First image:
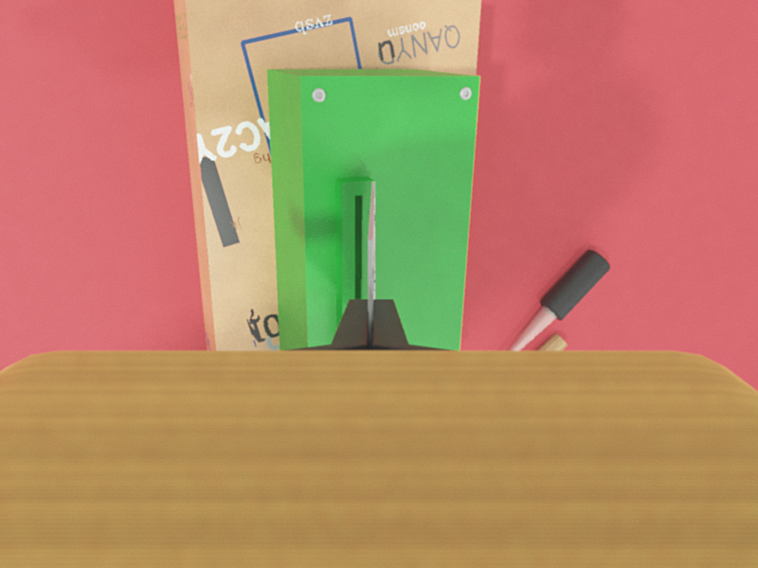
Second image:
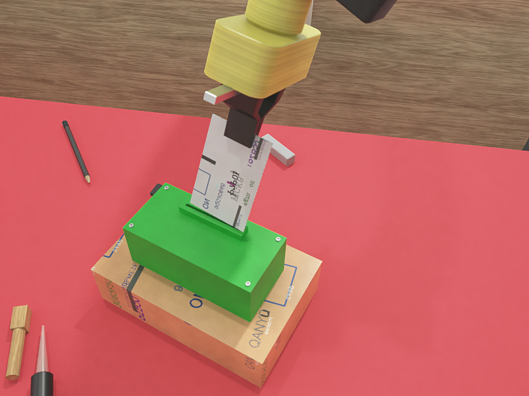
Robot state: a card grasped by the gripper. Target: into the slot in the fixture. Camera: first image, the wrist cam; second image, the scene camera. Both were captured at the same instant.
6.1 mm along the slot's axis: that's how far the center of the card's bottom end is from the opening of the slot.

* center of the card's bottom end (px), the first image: [373, 264]
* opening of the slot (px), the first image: [358, 276]
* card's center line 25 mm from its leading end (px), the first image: [373, 286]
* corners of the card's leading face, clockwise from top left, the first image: [372, 186], [375, 186], [375, 337], [372, 337]
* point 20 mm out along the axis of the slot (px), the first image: [380, 298]
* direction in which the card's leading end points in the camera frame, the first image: [0.00, -0.28, 0.96]
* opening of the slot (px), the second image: [212, 216]
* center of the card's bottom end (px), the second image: [216, 217]
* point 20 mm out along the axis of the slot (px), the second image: [211, 201]
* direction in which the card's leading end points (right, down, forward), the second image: [-0.28, 0.81, 0.52]
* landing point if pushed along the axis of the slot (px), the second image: [216, 221]
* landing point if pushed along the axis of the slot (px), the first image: [367, 258]
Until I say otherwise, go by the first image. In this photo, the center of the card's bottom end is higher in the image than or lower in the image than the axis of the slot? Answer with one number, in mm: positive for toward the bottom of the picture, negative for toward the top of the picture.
-6
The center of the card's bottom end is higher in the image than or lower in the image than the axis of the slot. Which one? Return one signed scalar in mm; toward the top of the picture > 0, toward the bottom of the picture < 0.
6
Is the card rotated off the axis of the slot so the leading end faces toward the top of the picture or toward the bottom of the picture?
down
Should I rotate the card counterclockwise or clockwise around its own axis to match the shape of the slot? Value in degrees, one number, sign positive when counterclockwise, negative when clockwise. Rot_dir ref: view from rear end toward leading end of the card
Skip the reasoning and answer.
0
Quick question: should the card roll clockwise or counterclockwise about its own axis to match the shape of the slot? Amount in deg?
0 degrees
